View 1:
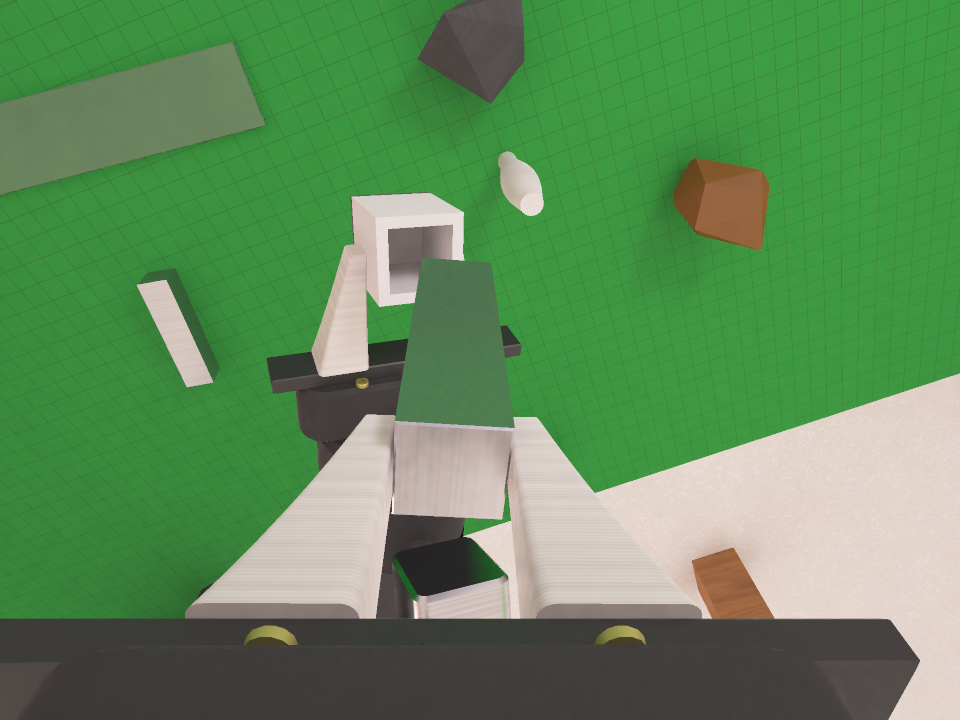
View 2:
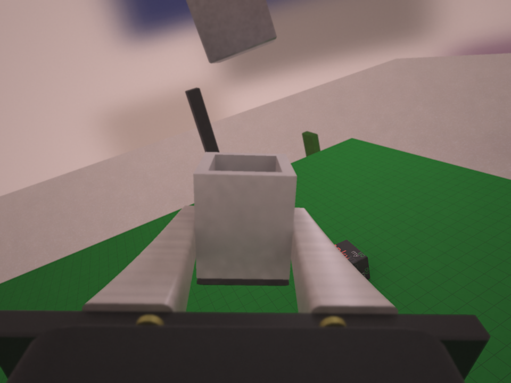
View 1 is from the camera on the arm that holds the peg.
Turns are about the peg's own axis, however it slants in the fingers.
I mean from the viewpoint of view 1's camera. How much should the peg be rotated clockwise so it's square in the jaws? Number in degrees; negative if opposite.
-3
